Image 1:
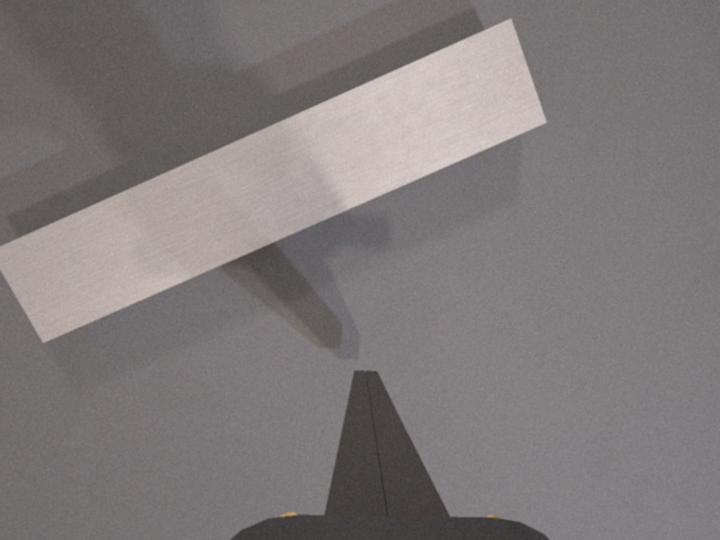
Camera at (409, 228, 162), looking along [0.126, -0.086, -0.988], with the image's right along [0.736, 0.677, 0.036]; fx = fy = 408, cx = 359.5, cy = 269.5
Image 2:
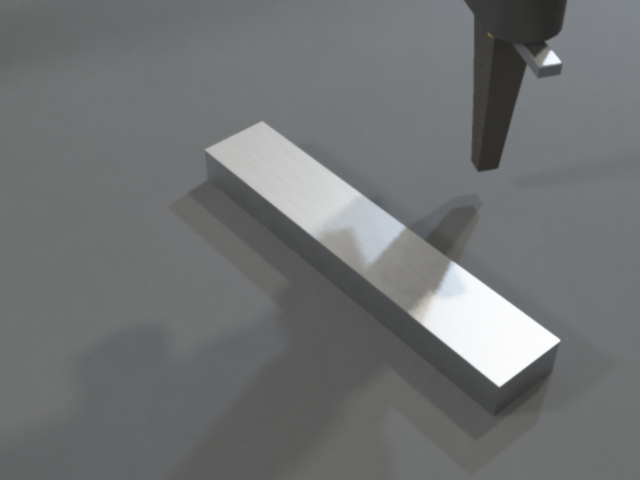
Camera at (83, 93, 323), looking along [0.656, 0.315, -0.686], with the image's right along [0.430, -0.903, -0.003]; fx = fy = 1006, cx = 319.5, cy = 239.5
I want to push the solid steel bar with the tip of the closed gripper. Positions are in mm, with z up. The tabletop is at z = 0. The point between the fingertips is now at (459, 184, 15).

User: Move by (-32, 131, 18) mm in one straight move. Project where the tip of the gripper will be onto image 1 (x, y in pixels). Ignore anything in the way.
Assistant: (586, 30)

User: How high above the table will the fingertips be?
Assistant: 33 mm

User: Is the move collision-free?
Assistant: Yes.

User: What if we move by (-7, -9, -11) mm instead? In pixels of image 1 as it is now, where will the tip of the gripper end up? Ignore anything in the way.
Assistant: (336, 376)

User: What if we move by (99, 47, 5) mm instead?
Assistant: (635, 462)
